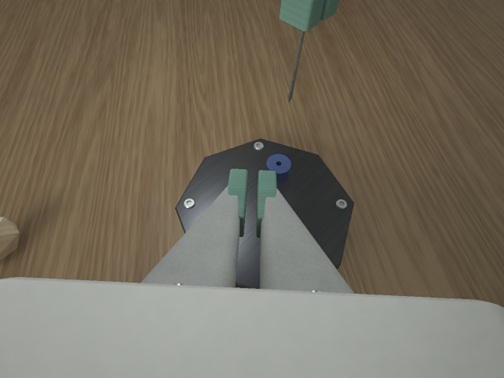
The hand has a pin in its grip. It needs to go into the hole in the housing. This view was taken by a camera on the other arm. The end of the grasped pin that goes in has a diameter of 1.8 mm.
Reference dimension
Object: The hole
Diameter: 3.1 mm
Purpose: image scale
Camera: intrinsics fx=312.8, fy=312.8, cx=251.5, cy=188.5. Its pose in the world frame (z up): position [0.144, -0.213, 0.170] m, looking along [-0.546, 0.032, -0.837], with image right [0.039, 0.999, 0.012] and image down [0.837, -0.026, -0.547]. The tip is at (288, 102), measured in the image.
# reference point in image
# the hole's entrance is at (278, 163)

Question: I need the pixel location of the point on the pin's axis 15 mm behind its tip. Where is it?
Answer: (294, 72)
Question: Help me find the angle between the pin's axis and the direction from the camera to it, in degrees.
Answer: 50
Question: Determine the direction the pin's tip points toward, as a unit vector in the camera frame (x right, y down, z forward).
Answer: [-0.05, 0.56, 0.83]
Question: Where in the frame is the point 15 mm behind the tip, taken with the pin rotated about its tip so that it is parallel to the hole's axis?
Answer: (293, 73)
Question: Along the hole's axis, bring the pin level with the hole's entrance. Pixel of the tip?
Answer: (280, 161)
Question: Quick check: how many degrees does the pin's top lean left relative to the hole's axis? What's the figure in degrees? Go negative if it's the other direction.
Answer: -2
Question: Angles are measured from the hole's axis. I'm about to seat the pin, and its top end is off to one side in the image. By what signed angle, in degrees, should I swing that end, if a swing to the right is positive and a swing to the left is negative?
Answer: -2°
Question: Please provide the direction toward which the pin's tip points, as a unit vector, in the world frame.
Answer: [0.01, -0.04, -1.00]
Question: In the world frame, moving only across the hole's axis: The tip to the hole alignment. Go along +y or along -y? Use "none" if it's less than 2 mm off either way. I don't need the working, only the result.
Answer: none
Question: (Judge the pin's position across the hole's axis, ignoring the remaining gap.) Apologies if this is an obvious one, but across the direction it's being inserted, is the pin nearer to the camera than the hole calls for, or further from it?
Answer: further
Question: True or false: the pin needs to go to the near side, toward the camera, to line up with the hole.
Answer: True
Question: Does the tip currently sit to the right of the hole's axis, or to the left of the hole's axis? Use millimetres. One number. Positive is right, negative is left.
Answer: 0.8
